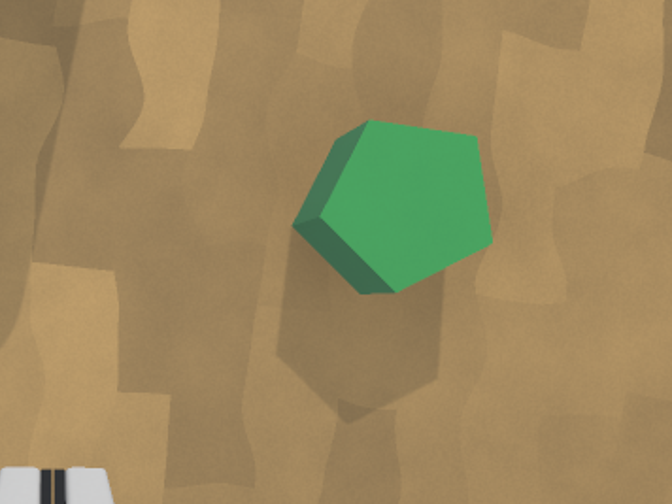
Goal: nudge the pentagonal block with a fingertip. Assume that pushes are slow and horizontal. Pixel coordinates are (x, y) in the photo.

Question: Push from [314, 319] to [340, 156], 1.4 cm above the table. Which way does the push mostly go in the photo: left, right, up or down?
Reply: up

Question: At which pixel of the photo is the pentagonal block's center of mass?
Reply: [390, 207]

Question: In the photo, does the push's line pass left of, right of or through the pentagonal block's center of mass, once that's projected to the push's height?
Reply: Left of it

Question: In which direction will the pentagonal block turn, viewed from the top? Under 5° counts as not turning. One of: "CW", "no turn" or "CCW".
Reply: CW
